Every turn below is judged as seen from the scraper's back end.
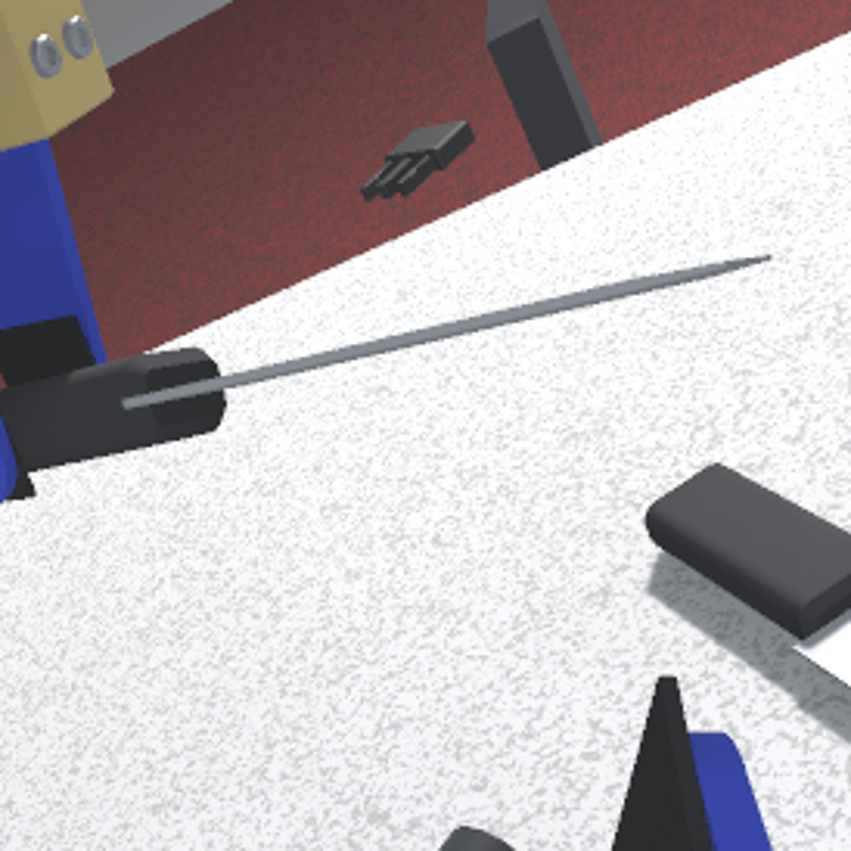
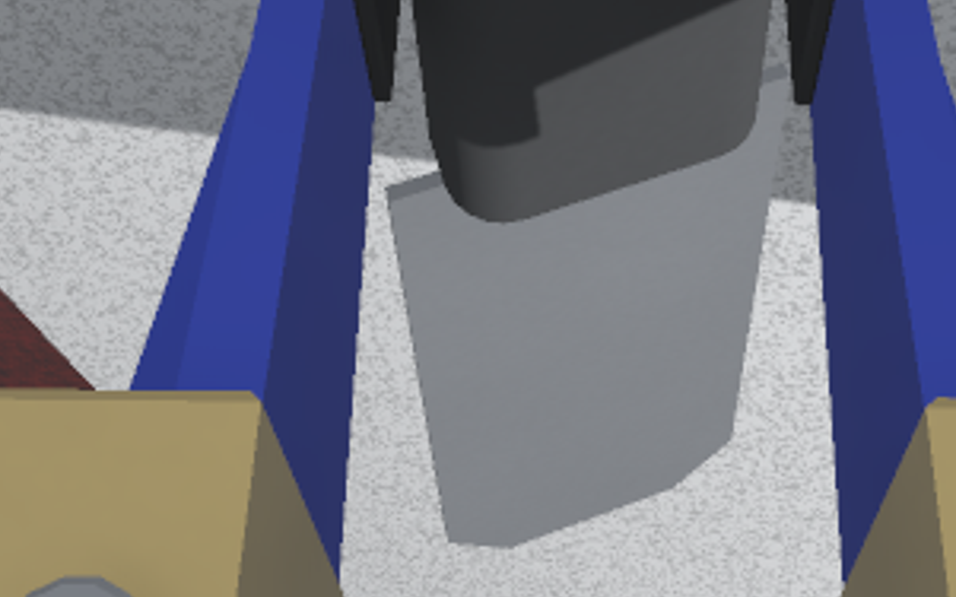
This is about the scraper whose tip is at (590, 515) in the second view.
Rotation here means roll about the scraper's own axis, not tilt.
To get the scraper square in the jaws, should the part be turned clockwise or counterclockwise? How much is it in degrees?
Clockwise, 20°

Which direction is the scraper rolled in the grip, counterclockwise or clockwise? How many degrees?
Counterclockwise, 20°
